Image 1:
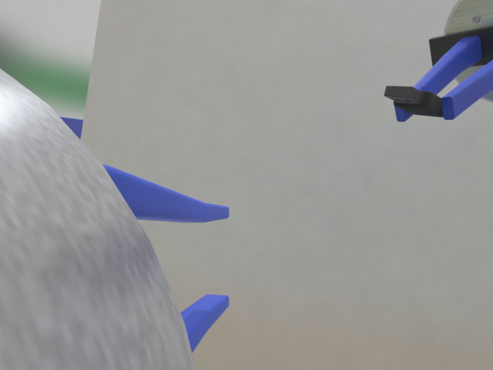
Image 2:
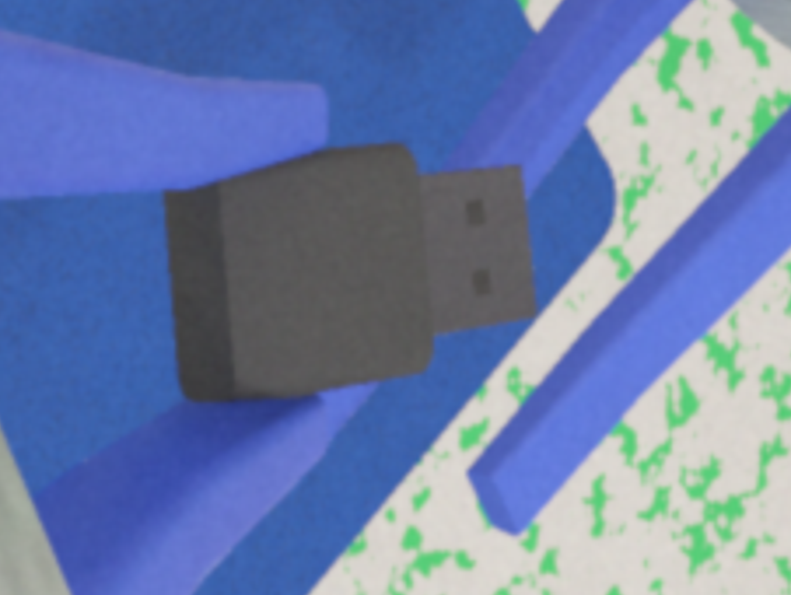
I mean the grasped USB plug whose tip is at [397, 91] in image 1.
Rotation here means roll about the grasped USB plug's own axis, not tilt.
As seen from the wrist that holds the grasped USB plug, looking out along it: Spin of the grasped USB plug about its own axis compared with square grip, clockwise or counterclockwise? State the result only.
Counterclockwise
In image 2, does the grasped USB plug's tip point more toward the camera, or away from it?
Away
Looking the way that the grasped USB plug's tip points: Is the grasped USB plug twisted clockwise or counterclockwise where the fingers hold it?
Counterclockwise
